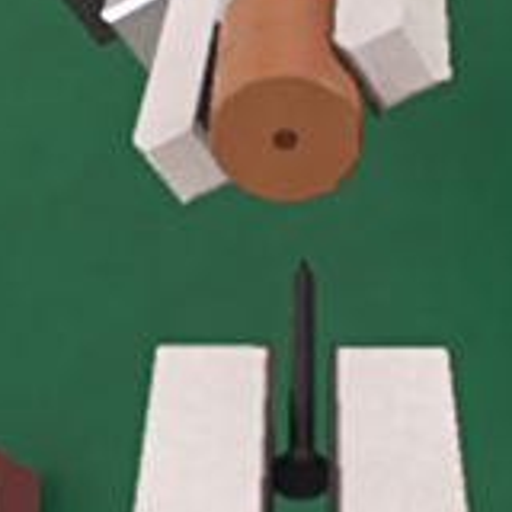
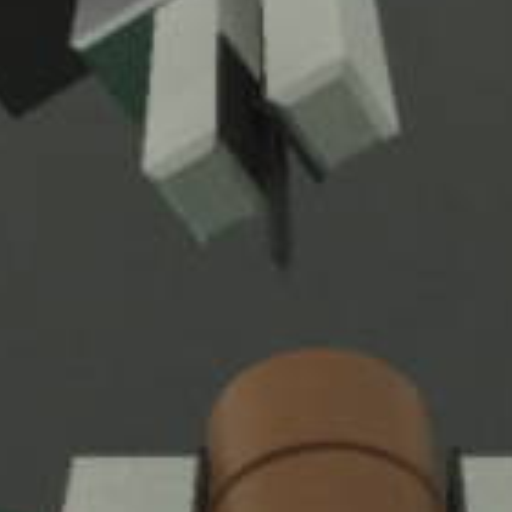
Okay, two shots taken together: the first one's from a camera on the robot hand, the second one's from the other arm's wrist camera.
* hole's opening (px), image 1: (285, 139)
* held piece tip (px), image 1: (303, 259)
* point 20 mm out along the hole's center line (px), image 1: (282, 257)
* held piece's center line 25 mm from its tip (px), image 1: (301, 459)
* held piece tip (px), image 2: (282, 274)
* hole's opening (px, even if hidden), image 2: (317, 432)
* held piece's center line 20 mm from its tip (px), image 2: (275, 153)
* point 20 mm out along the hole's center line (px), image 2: (305, 275)
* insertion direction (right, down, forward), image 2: [0.06, 0.60, -0.80]
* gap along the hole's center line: 21.1 mm
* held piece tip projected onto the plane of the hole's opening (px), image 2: (291, 438)
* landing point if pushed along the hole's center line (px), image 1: (304, 135)
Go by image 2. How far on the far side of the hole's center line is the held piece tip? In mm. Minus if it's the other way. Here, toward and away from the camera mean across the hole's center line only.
0.4
